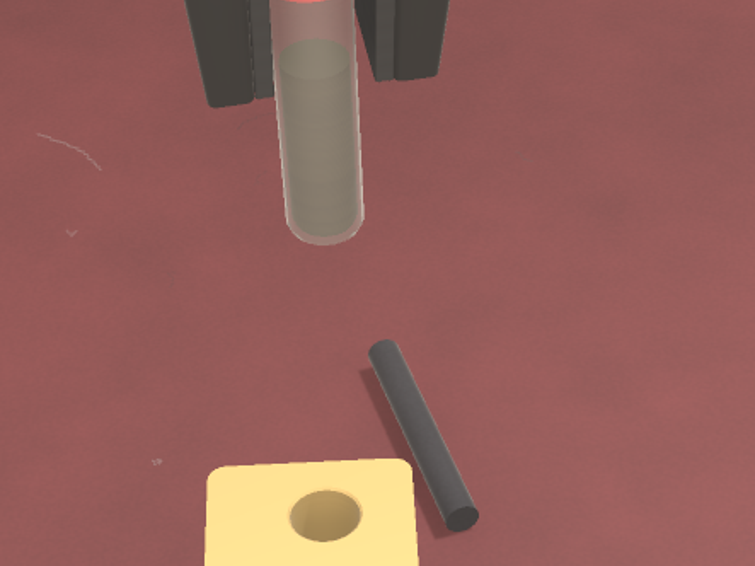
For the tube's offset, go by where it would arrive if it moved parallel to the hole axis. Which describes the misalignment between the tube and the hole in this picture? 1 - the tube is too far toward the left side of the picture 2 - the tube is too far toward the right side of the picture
2
